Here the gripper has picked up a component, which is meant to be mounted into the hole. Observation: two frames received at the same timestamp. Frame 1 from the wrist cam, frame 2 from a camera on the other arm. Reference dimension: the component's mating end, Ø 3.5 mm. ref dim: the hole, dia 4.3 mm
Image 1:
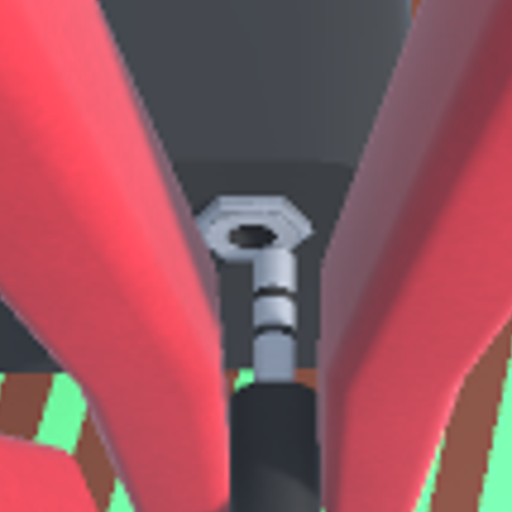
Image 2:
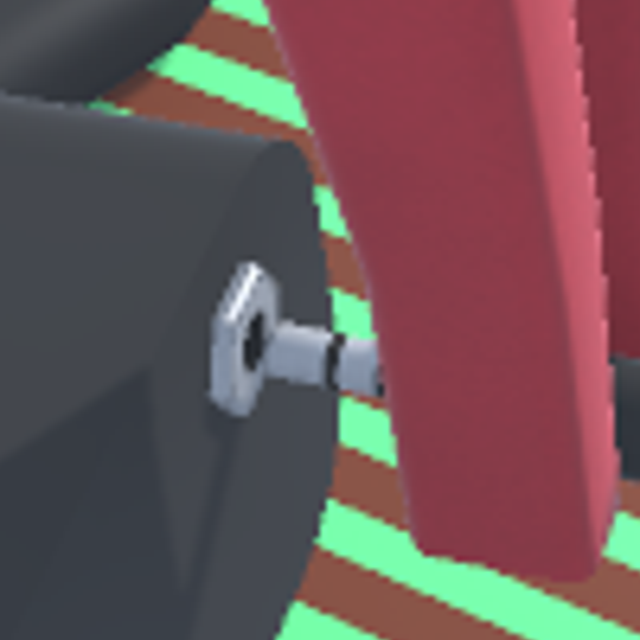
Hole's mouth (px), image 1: [251, 236]
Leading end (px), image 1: [273, 252]
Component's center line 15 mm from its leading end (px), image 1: [274, 409]
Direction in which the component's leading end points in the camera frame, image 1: [-0.03, -0.95, 0.32]
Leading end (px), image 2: [271, 347]
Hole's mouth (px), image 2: [254, 341]
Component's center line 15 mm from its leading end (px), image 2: [492, 391]
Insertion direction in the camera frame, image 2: [-0.95, -0.16, 0.26]
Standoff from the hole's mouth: 0 mm
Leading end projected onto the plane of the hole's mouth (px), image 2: [268, 347]
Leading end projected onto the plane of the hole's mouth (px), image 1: [273, 250]
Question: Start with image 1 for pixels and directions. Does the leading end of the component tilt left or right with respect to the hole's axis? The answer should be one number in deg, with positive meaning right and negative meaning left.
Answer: +1.2
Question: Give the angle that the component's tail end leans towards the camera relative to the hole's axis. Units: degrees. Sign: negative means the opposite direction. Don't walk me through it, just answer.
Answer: -0.3
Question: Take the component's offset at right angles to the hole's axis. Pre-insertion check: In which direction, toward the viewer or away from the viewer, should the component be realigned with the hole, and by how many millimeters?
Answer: Toward the viewer, 2 mm
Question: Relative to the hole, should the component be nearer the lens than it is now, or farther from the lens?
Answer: Nearer
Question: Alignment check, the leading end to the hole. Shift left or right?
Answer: Left
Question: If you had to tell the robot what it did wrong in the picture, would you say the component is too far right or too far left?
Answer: I'd say it's too far right.
